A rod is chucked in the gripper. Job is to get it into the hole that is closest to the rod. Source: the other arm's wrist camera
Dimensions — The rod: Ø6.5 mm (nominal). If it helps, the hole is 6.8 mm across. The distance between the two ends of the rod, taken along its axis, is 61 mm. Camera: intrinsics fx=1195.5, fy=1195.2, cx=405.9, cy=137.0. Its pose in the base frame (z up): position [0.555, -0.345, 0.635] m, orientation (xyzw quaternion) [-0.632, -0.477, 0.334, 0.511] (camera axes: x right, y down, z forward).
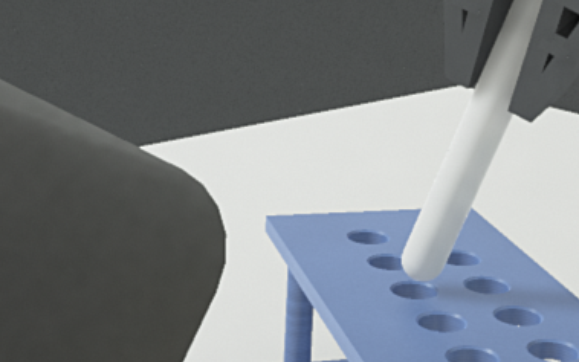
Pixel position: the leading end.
(415, 277)

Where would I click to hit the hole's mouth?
(414, 289)

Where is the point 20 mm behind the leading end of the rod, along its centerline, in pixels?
(466, 164)

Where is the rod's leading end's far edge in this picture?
(416, 273)

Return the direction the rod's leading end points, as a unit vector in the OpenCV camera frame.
[-0.37, 0.86, 0.34]

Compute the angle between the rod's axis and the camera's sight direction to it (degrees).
64

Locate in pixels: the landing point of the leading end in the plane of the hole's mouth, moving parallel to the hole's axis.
(414, 289)

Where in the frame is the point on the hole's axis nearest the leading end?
(415, 277)

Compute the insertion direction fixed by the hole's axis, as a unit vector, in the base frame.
[0.00, 0.00, -1.00]

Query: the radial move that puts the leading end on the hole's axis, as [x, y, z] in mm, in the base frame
[0.0, -0.1, 0.0]

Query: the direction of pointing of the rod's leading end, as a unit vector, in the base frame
[-0.20, -0.25, -0.95]

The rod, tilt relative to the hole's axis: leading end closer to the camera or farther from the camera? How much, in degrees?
6° farther

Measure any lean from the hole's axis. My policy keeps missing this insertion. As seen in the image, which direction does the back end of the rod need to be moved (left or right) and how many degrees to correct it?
Left, 18 degrees

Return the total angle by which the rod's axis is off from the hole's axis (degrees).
19
